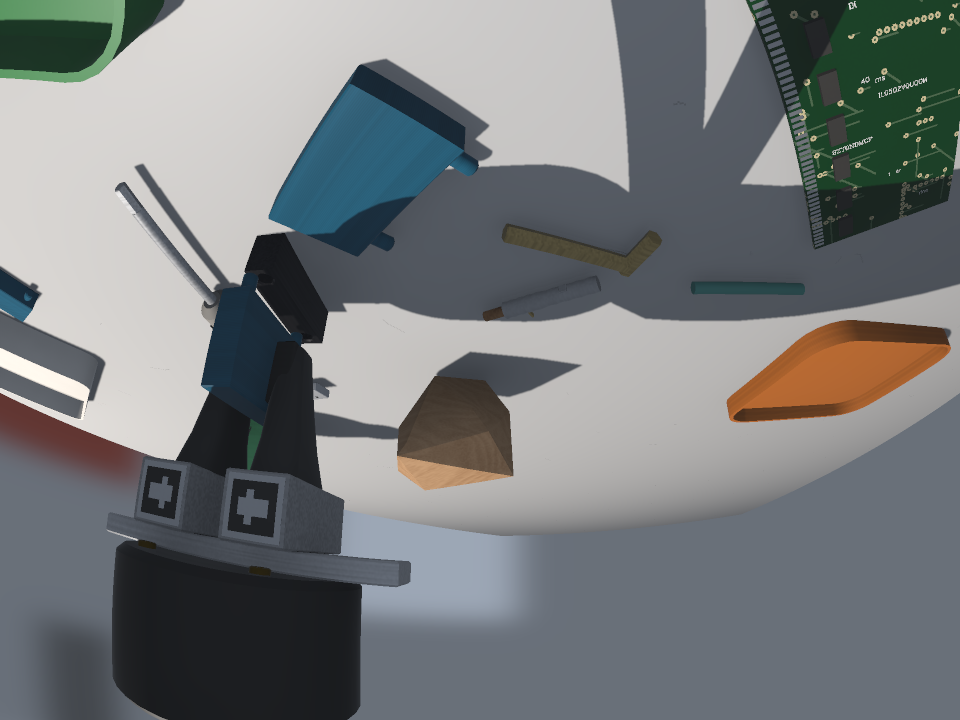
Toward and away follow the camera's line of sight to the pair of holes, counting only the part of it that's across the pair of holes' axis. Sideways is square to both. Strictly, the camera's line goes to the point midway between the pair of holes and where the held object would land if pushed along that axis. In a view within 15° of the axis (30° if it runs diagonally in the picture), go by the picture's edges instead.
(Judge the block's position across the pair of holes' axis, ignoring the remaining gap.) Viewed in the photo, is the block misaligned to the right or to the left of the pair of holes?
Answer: Left

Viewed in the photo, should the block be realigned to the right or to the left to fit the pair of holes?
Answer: Right

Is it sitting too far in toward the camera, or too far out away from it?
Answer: Too far in toward the camera

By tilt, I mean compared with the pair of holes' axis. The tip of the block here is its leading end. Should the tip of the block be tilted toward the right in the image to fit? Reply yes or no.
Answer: yes

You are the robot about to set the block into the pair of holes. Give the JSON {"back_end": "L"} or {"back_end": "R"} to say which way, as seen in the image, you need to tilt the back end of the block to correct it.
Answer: {"back_end": "L"}
